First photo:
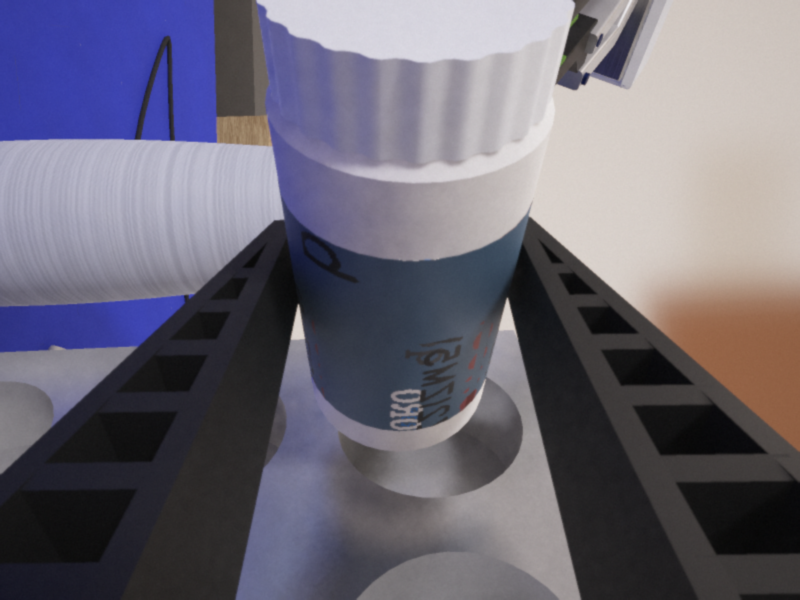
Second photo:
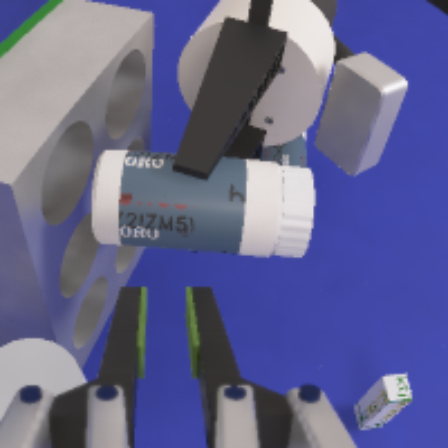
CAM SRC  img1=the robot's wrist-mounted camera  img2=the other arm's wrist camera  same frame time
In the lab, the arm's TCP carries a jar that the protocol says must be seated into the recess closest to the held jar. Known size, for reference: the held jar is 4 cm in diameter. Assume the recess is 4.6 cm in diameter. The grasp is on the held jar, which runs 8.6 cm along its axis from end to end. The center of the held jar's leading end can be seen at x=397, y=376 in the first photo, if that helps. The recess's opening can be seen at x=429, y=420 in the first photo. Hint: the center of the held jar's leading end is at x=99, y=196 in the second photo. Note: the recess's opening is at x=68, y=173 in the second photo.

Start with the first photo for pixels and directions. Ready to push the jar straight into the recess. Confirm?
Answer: No. Tilt the jar's back end 2.7 deg left and 16.3 deg farther from the camera, pivoting on its leading end. Shift the jar 7.7 mm right. Then push it straight in.
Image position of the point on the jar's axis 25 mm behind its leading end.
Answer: x=400, y=309
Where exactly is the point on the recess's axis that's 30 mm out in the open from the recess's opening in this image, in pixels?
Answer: x=431, y=322
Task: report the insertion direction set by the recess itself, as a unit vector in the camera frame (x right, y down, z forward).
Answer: [0.01, 0.84, 0.54]
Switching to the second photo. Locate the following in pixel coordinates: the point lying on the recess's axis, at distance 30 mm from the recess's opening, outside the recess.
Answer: x=134, y=193
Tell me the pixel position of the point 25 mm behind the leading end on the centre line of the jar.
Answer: x=158, y=200
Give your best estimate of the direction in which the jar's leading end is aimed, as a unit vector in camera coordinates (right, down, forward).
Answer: [-0.99, -0.08, 0.06]
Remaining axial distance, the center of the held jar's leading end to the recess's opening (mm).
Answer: 14.4 mm
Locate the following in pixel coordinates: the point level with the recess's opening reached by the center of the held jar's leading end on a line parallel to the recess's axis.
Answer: x=70, y=187
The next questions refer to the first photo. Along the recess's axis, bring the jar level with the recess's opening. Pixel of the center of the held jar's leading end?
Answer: x=398, y=420
